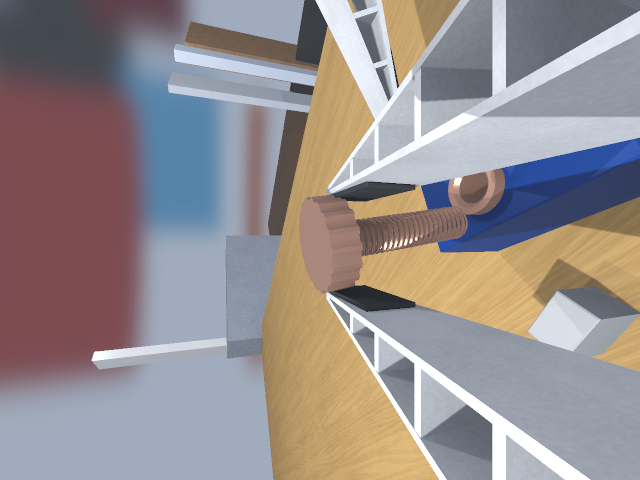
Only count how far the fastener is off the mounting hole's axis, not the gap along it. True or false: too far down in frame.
True
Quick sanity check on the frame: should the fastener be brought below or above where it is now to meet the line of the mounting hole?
Above
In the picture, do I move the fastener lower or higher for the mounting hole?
Move it higher in the picture.
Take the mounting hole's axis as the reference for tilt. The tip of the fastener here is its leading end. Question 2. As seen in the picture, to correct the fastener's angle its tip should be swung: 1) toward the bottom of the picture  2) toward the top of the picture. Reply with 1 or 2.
1
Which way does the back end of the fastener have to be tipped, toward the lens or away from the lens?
Away from the lens
